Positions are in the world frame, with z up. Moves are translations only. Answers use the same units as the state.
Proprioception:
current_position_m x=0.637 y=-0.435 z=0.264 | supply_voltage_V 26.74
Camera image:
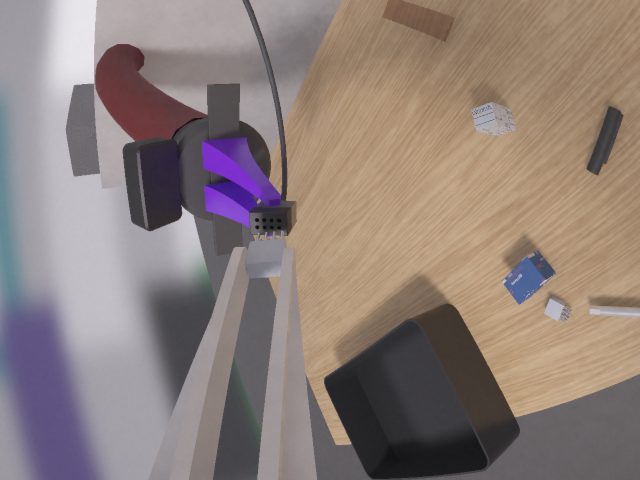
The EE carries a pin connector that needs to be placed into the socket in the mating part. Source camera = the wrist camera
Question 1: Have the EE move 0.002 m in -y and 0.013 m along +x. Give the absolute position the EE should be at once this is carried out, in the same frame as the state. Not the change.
x=0.650 y=-0.437 z=0.264
